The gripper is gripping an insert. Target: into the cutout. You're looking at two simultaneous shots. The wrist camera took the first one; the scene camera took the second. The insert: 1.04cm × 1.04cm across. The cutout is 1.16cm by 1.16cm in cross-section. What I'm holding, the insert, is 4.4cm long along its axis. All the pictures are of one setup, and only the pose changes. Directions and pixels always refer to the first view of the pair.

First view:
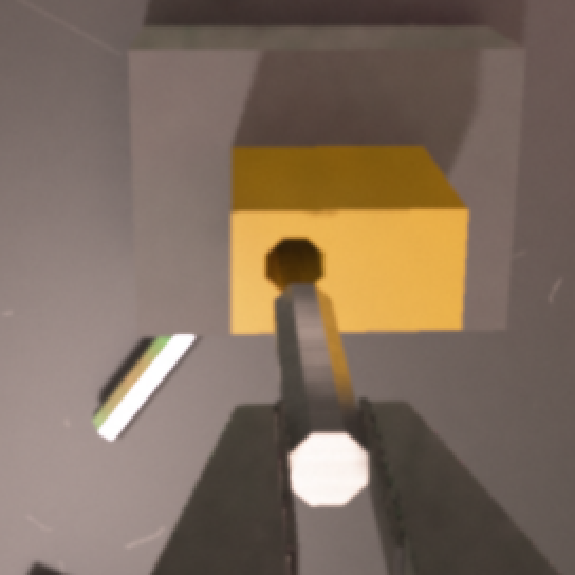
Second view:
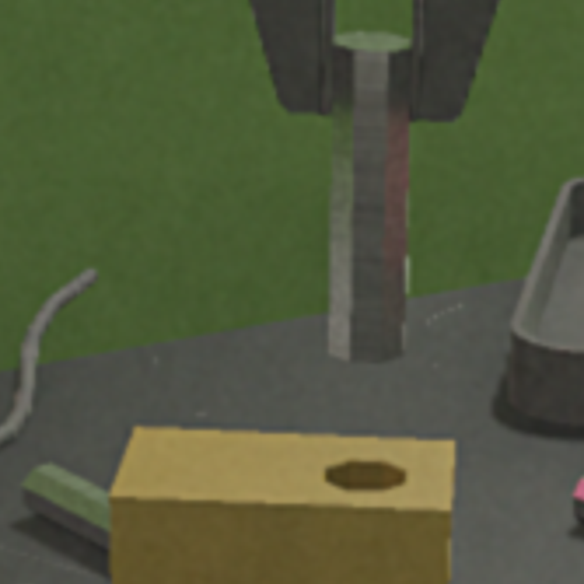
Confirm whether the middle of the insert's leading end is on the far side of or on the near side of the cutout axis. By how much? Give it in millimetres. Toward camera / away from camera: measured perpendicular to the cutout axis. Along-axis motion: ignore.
0 mm

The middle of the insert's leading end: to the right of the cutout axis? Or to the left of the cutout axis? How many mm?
0 mm
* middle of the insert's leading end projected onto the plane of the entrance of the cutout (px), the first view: (295, 265)

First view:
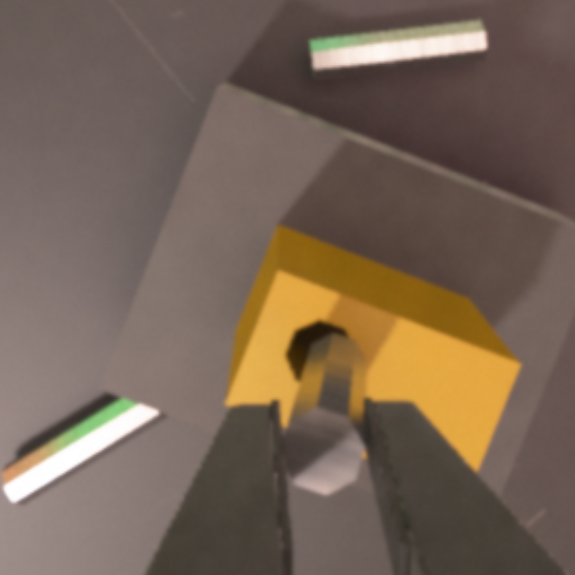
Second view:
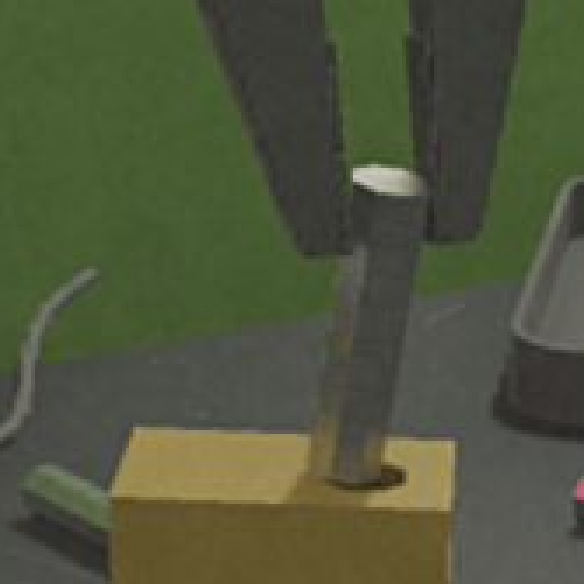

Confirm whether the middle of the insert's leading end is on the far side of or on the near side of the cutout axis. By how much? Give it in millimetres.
2 mm to the far side

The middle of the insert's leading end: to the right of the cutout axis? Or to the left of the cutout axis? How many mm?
3 mm right
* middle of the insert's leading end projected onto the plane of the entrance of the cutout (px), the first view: (336, 362)

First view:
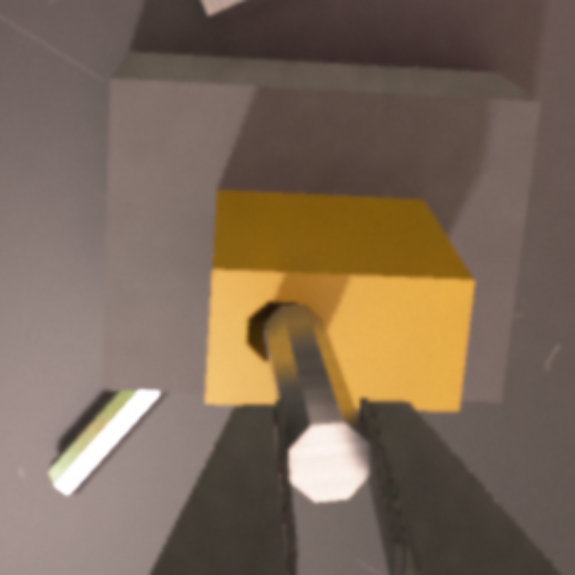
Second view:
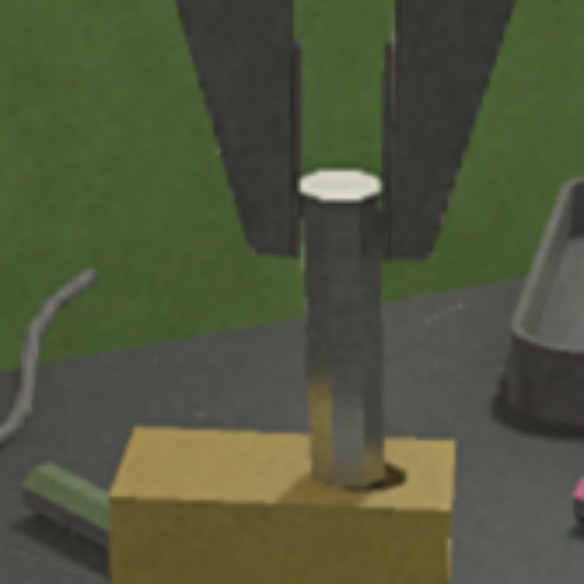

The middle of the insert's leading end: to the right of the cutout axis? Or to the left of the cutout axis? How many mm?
3 mm right
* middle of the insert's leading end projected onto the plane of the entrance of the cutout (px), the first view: (294, 330)
